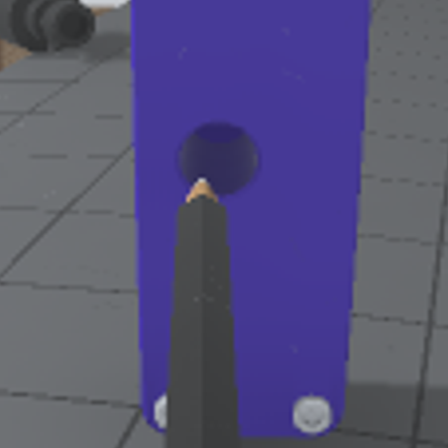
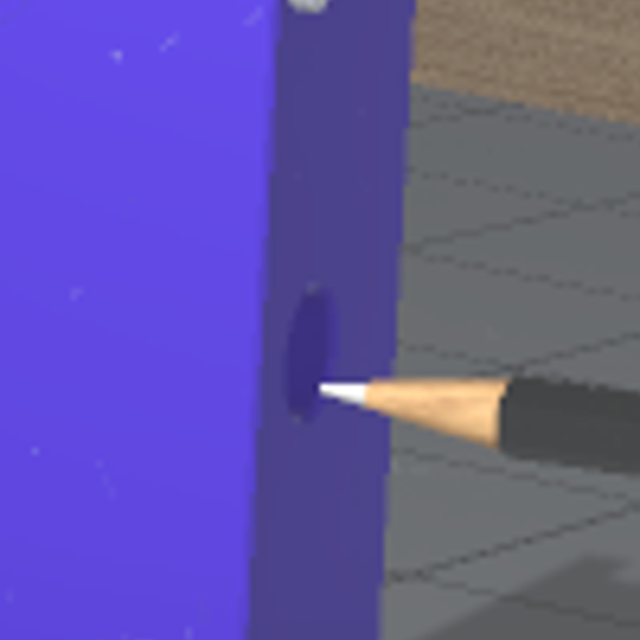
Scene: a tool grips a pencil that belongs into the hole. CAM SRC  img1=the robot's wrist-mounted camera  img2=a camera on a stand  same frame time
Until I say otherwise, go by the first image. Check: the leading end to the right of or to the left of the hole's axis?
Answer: left
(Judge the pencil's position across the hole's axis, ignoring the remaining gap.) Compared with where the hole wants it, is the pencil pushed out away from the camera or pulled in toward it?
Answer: Pushed out
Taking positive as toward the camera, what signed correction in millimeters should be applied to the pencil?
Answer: +2.4 mm
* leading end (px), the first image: (202, 179)
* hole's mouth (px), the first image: (218, 161)
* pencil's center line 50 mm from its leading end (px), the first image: (202, 319)
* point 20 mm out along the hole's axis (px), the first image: (217, 204)
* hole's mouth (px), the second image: (312, 354)
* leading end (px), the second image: (321, 388)
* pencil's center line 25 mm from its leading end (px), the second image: (588, 427)
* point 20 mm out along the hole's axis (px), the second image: (523, 386)
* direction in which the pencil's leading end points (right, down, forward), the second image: [-0.97, -0.16, 0.16]
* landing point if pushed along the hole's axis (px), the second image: (300, 384)
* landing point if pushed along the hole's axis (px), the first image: (202, 175)
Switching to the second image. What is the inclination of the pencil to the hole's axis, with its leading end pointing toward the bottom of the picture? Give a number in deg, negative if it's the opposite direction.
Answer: 0
